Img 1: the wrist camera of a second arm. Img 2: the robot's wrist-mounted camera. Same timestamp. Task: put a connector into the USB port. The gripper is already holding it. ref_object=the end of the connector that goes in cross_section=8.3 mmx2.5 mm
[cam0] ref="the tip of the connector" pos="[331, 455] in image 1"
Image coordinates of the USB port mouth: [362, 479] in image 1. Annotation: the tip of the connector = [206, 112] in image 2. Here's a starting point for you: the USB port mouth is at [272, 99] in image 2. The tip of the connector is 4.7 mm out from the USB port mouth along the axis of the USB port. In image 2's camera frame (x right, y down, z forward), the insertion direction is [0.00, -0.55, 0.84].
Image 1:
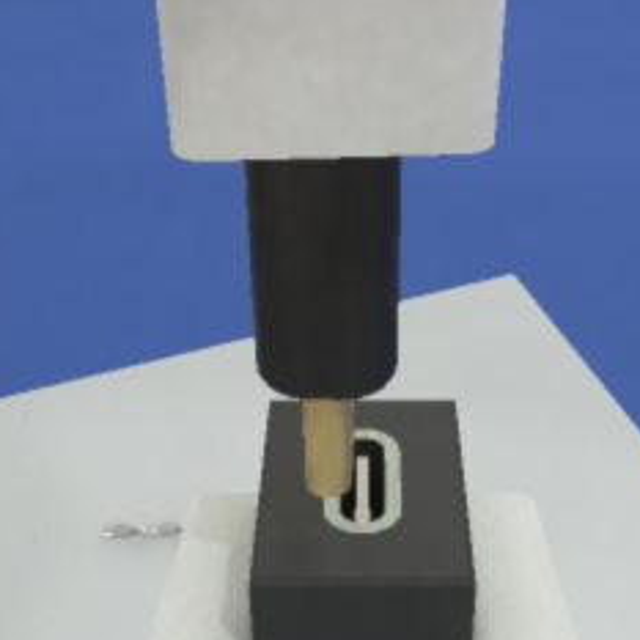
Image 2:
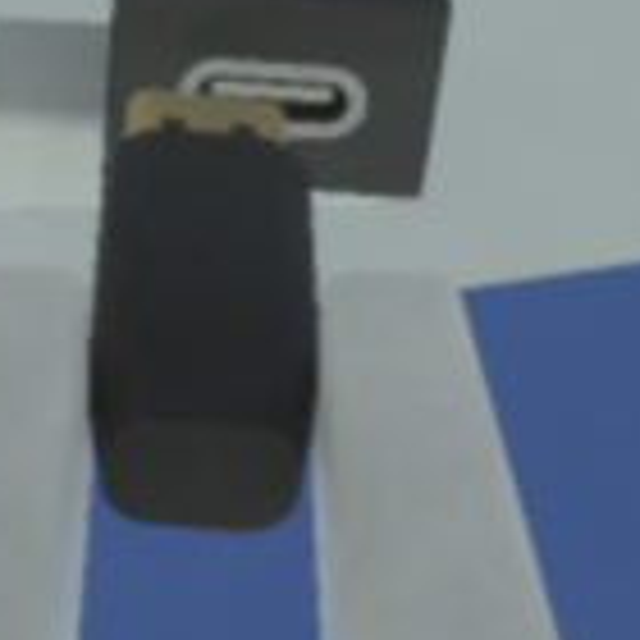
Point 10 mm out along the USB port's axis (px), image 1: [362, 339]
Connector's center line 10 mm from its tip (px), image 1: [328, 300]
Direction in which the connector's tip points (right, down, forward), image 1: [0.00, 0.81, 0.59]
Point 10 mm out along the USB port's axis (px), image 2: [276, 202]
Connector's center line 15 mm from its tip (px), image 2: [204, 284]
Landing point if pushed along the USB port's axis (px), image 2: [207, 66]
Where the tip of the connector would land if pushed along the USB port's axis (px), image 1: [332, 518]
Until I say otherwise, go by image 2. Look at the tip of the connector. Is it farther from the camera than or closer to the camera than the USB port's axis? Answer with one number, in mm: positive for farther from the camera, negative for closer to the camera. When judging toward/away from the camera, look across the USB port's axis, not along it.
-2
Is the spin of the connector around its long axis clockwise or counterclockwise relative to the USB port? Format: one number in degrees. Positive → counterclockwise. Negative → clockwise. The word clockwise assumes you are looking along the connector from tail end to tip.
-2
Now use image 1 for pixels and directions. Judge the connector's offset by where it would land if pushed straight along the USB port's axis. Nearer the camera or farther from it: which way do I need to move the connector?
Farther from it.
